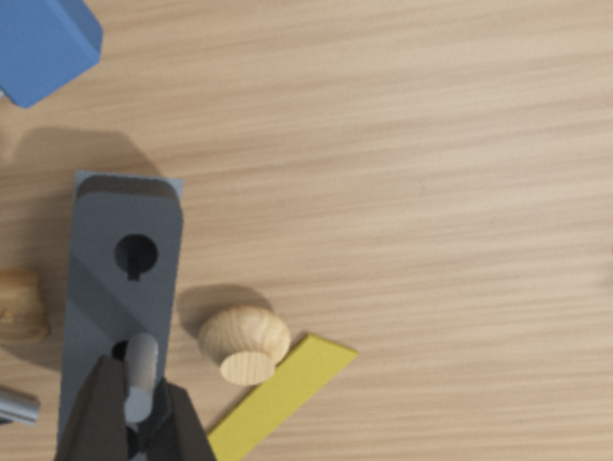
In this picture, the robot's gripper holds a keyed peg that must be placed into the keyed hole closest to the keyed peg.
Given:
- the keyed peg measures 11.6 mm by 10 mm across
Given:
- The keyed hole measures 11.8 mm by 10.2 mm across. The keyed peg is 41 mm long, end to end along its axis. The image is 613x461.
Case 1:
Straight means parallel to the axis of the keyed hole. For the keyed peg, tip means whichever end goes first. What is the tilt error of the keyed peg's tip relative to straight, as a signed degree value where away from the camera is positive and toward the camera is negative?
+9°
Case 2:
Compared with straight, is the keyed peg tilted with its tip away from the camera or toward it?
It's tilted with its tip away from the camera.
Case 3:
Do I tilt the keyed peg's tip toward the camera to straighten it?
Yes.
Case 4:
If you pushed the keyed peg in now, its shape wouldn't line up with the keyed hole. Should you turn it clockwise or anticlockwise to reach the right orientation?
Turn it anticlockwise.
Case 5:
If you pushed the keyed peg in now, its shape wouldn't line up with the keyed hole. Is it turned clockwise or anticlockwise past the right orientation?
It's turned clockwise past it.
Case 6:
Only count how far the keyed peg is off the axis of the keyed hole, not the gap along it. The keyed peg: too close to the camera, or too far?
Too close
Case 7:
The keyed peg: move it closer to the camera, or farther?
Farther
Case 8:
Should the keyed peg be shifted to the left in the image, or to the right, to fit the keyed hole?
It should be shifted to the left.
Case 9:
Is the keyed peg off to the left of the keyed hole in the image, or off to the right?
It's off to the right.
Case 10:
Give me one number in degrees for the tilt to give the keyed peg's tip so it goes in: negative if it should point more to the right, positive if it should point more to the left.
+5°
